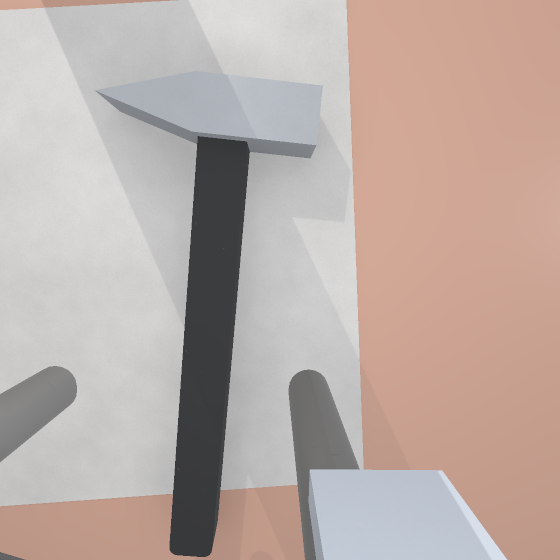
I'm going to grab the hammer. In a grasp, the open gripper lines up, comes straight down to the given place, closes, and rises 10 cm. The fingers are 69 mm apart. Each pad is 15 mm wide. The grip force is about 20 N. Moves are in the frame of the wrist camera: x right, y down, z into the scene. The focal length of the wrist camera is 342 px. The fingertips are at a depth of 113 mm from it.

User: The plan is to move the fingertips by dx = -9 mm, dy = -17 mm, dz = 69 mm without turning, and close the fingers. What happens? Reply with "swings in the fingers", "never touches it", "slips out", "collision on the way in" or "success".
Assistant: never touches it

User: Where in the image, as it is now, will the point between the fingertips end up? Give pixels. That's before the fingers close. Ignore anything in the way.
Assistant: [204, 315]

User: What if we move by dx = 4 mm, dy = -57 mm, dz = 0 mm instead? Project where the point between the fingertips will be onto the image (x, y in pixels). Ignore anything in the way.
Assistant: [195, 216]

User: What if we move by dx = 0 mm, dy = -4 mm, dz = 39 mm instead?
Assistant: [208, 351]

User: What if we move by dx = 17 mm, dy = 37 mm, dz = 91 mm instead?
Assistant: [256, 402]

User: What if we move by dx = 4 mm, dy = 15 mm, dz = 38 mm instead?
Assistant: [216, 395]
